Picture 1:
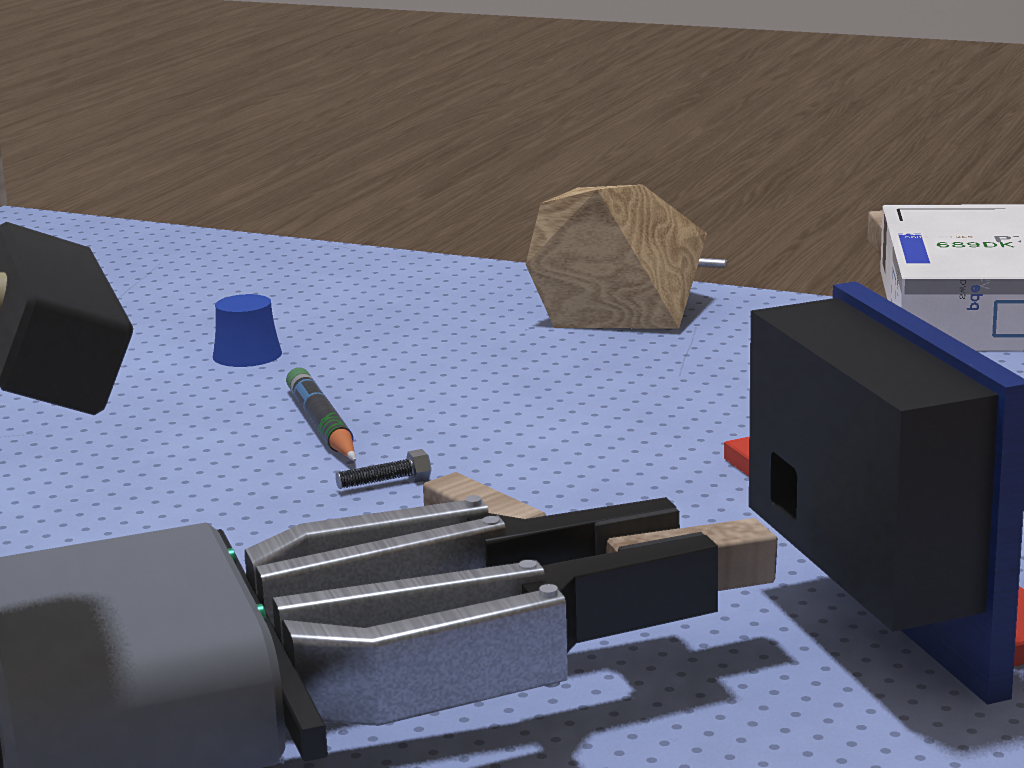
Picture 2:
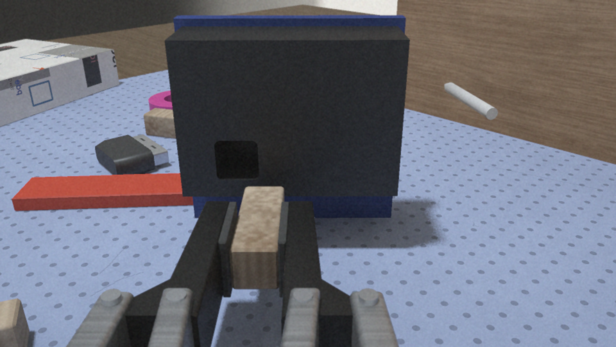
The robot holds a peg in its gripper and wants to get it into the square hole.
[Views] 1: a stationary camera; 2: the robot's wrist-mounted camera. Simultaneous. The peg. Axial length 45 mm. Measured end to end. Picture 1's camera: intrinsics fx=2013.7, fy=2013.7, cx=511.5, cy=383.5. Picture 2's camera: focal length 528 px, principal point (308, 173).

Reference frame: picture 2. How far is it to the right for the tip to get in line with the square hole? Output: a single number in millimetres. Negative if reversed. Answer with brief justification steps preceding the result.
Tip at (265, 203), square hole at (236, 160)
Gap along the axis ≈ 10.5 mm
Pushed straight in, it lands at (267, 190)
Its miss has a component of 35.9 px to the right
Scale that way ≈ 2.63 px/mm
Offset = 35.9 / 2.63 = 13.7 mm
Final answer: -13.7

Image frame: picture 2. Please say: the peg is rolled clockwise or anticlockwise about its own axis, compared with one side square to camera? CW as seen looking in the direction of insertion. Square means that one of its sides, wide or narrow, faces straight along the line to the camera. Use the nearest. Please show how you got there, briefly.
Across its tip, its midline runs from (248, 203) to (282, 203)
Square to the camera, that would run from (248, 200) to (281, 205)
So it's rolled about 10° anticlockwise
Final answer: Anticlockwise

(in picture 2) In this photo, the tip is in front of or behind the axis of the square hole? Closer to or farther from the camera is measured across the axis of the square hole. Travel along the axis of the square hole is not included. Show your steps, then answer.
Picture 2: tip at (265, 203), square hole at (236, 160)
Picture 1: tip at (766, 549), square hole at (783, 486)
Let g be the gap along the axis, d the offset away from picture 2's camera, and s the offset to the right in picture 2
s ≈ 13.6 mm
In picture 2 it looks 12.0 mm out along the axis: 0.42 g + 0.9 d - 0.07 s = 12.0
In picture 1 it looks 7.8 mm out along the axis: 0.91 g + 0.27 d - 0.32 s = 7.8
Solving: g = 10.5 mm, d = 9.5 mm
Final answer: Behind

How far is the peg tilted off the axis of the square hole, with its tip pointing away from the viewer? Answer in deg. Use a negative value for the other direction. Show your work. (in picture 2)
Tip at (265, 203)
30 mm back along its center line: (258, 244)
If it were straight, that would be at (258, 248)
The difference has a component of 3.6 px toward the viewer
At about 2.67 px/mm, that's 3.6 / 2.67 = 1.3 mm
Its tail end leans asin(1.3 / 30) = 2° that way, so its tip points away from the viewer
Final answer: 2
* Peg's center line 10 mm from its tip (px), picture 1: (733, 554)
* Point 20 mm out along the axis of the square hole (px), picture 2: (229, 184)
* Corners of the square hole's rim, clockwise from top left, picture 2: (213, 140), (257, 140), (259, 180), (217, 180)
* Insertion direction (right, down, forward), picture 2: [0.00, -0.43, 0.90]
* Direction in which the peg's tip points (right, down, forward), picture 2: [-0.01, -0.39, 0.92]
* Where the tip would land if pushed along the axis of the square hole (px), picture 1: (800, 543)
